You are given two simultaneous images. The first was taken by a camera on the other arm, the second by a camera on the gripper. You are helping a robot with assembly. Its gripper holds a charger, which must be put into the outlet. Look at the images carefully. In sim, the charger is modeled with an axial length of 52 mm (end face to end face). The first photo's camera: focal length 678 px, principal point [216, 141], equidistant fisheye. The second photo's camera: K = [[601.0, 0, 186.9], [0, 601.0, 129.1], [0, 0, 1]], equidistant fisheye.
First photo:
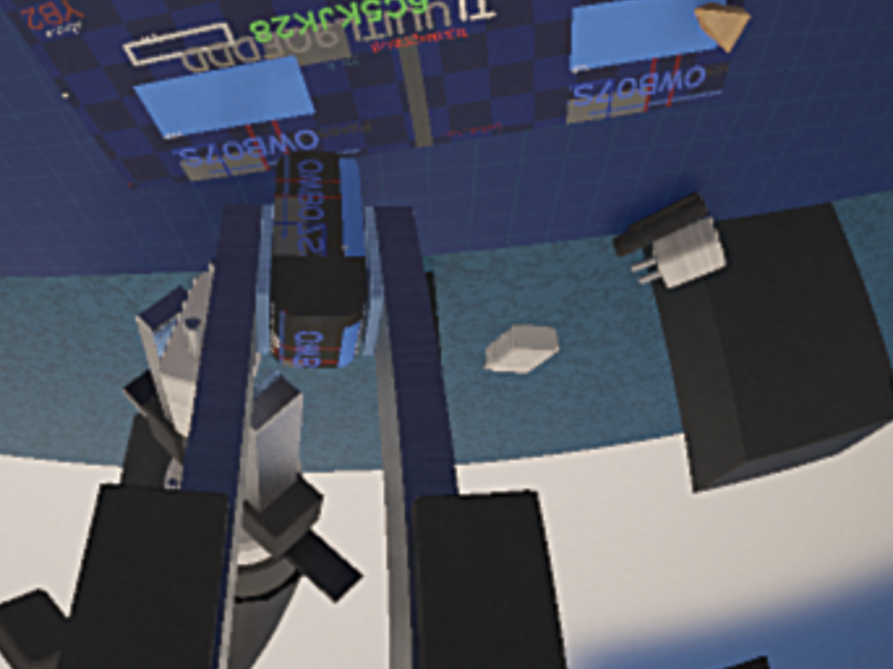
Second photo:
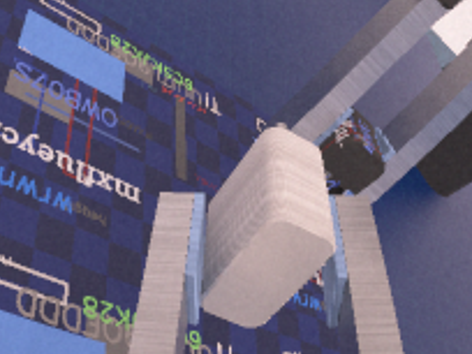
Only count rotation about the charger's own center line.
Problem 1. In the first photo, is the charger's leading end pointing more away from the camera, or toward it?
Toward

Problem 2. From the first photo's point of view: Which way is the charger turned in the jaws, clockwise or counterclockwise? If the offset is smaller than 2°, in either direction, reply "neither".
Counterclockwise

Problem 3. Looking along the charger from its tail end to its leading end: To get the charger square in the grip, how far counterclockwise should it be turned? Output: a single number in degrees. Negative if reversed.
30.4
